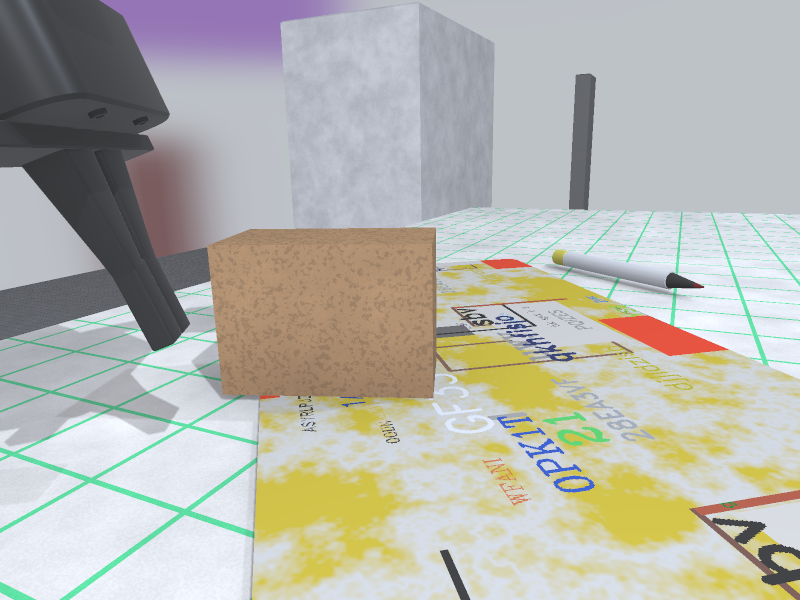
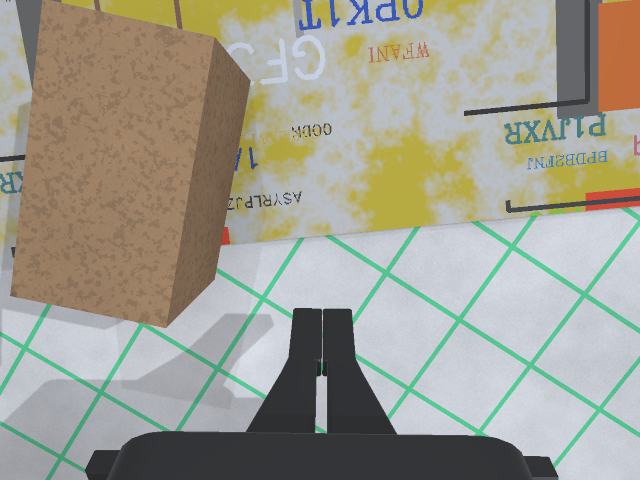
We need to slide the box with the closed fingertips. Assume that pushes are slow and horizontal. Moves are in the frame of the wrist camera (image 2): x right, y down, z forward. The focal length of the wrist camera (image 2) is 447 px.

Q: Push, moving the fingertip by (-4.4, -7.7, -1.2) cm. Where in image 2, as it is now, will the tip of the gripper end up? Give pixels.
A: (189, 88)

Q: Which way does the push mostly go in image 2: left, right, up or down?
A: up

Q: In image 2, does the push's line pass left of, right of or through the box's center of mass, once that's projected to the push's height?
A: Right of it

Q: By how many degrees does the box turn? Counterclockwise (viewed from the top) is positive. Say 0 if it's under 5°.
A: 24

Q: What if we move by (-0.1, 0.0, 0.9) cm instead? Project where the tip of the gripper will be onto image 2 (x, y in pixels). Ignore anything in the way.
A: (320, 311)

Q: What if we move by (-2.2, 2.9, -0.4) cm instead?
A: (260, 400)

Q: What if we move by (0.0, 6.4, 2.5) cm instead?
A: (322, 459)
